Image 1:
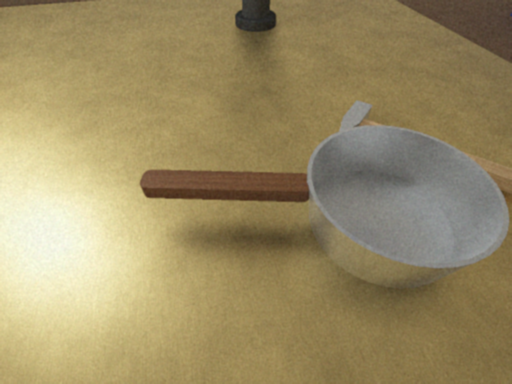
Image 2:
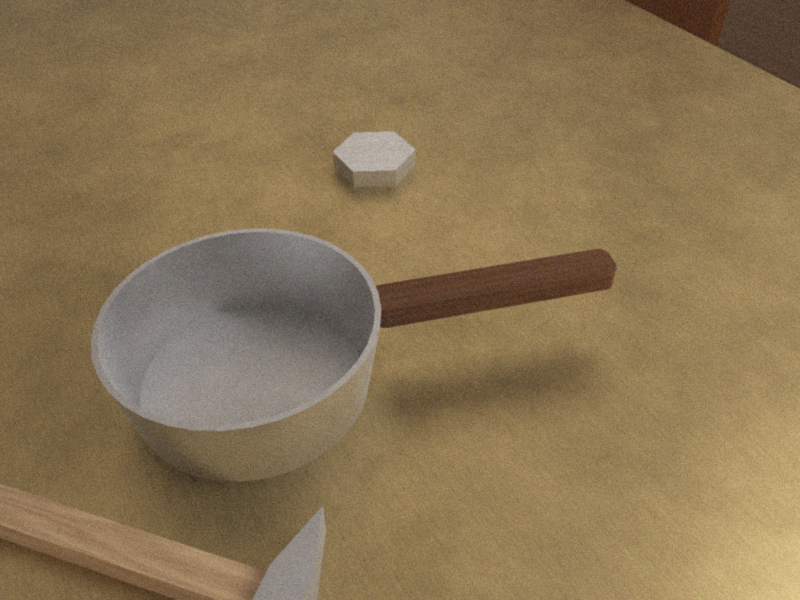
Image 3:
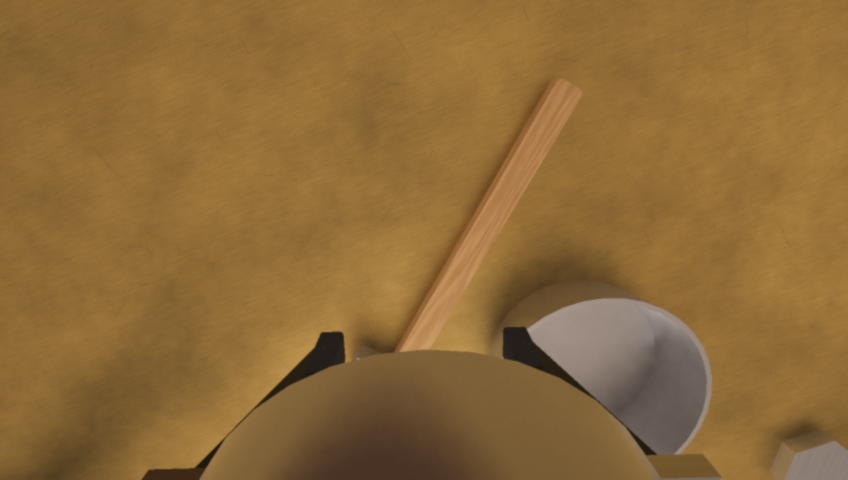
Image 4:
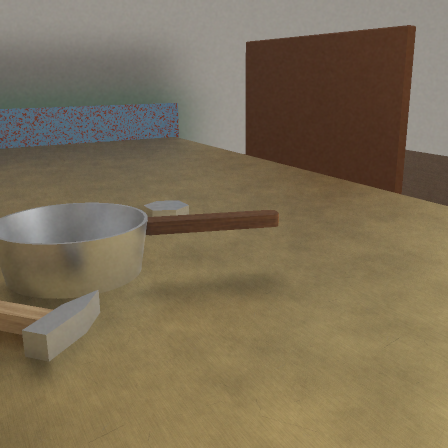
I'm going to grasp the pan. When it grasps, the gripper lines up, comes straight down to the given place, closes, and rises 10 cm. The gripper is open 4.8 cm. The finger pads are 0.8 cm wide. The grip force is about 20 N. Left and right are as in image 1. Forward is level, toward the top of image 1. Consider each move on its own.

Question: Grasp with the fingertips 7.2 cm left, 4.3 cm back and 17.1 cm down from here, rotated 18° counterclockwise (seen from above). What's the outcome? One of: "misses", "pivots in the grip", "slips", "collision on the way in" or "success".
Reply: misses

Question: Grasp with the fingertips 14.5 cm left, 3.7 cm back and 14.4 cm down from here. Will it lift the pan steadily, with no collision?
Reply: No.

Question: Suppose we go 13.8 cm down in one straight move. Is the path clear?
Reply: Yes
